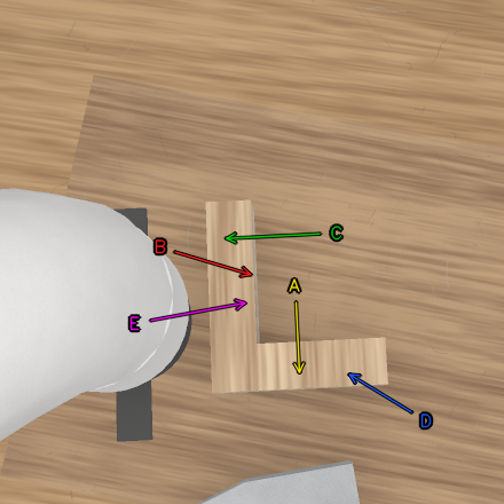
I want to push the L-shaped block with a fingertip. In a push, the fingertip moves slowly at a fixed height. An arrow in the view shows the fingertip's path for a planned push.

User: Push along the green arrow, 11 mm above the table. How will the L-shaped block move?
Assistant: It slides, and turns counterclockwise by about 15° (seen from above).

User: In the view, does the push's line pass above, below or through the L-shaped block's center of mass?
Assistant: Above it

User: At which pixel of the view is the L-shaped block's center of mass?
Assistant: (268, 324)

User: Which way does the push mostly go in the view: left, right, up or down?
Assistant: left

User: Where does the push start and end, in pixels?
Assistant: From (320, 233) to (226, 238)
